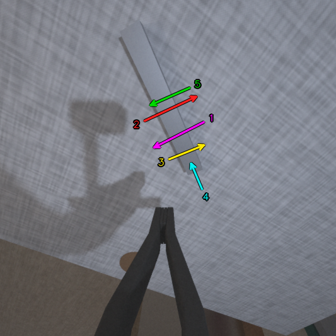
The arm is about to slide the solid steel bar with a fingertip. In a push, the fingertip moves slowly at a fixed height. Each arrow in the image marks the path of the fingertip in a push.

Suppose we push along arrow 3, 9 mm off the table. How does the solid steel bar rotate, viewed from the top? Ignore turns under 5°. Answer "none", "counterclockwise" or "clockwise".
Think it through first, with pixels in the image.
The push goes from (169, 159) to (203, 145).
In the image, it goes mostly right.
The center of mass is at (168, 111).
The push's line passes below the center of mass.
Pushing right, below the center of mass, turns it counterclockwise.
Answer: counterclockwise
